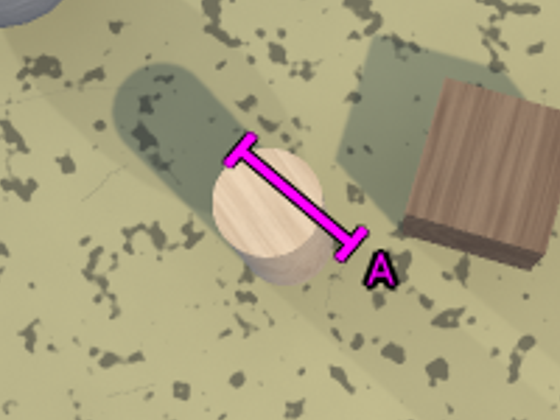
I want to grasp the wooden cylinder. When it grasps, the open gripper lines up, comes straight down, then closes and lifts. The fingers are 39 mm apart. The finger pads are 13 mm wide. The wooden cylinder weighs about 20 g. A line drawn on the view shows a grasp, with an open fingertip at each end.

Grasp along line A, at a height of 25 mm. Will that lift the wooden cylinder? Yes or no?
Yes
